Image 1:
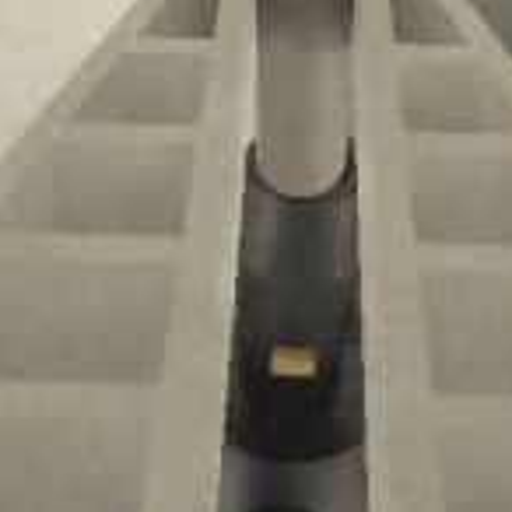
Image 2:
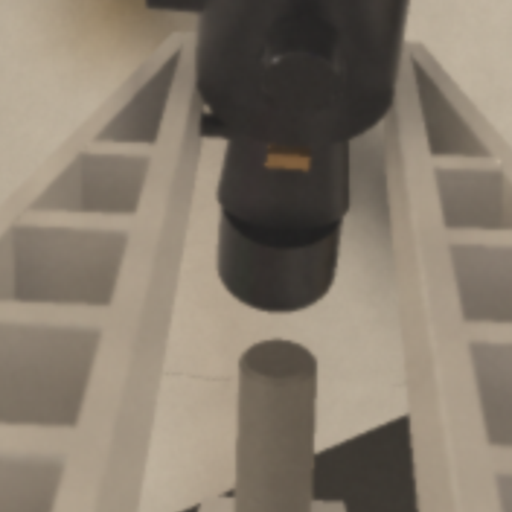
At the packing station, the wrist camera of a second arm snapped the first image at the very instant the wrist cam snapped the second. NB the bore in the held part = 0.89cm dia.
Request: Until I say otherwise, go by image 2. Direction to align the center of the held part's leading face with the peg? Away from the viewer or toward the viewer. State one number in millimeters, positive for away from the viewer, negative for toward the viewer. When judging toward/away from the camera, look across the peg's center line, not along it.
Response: -5.2

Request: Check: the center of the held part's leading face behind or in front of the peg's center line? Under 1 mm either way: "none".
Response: behind

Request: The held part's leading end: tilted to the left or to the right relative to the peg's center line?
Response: left

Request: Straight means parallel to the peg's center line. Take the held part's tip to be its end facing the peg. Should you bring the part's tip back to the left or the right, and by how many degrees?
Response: The right, 3°

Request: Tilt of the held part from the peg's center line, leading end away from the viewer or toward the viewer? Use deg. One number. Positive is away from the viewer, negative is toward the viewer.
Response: 22

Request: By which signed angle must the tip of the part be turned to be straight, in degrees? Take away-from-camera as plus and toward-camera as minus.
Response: -22°
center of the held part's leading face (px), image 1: x=307, y=160
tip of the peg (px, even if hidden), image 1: x=301, y=160
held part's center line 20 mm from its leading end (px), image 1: x=293, y=332
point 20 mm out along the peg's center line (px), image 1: x=298, y=279
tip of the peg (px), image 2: x=278, y=358
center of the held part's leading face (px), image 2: x=276, y=264
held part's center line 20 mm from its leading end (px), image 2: x=290, y=125
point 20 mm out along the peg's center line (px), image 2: x=285, y=174
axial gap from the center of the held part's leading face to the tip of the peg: 7.6 mm
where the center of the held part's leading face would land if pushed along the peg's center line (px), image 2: x=273, y=330
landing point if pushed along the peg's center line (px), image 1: x=309, y=112

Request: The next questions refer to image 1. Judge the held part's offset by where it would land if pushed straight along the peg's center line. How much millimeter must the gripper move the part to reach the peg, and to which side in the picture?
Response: 0.6 mm to the left
